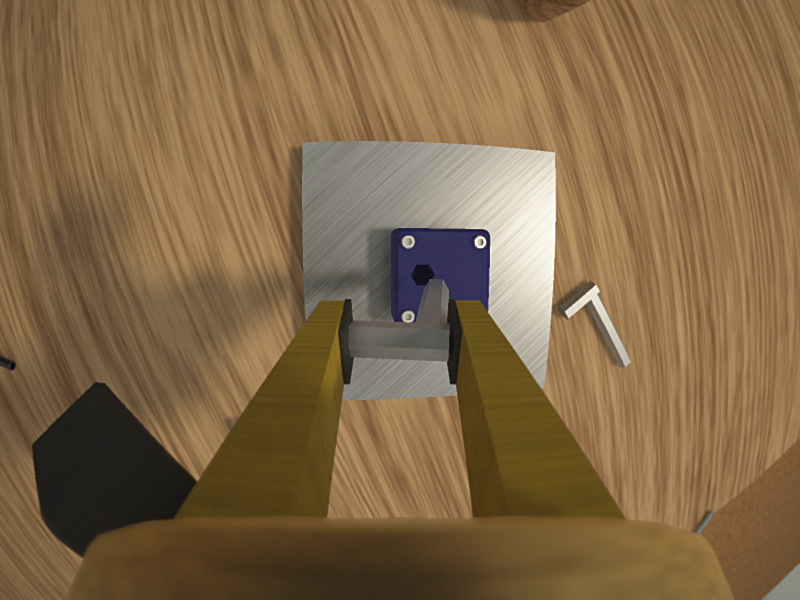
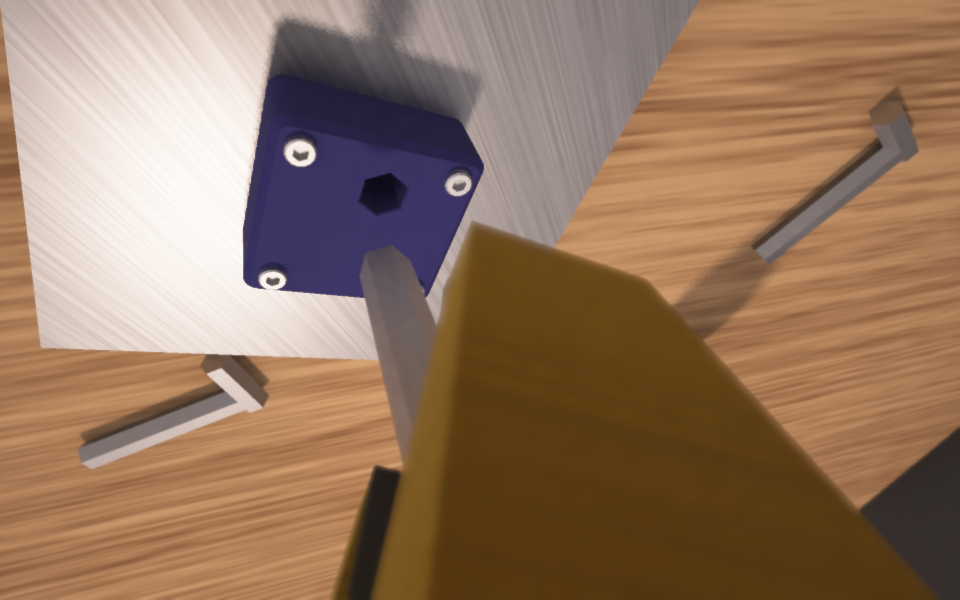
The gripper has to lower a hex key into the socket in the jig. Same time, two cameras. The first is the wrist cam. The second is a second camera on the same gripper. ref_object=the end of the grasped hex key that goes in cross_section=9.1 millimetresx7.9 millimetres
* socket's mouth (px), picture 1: (422, 274)
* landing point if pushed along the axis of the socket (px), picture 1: (426, 281)
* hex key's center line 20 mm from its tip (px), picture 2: (404, 330)
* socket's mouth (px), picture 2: (383, 194)

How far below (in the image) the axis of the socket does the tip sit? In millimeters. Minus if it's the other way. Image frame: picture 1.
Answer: +2.9

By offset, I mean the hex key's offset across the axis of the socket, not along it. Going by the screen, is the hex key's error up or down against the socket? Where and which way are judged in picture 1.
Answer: The error is down on the screen.
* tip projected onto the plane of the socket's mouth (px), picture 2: (367, 199)

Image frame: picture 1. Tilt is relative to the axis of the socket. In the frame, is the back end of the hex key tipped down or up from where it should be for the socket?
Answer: down

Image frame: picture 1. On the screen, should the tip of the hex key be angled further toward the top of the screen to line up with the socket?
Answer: No
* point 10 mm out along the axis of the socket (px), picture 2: (392, 225)
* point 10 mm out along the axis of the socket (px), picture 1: (426, 277)
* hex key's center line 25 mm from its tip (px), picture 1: (433, 308)

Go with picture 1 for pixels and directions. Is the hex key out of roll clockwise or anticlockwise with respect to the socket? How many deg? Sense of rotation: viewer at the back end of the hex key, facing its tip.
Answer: 0 deg
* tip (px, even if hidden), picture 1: (436, 289)
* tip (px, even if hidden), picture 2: (384, 266)
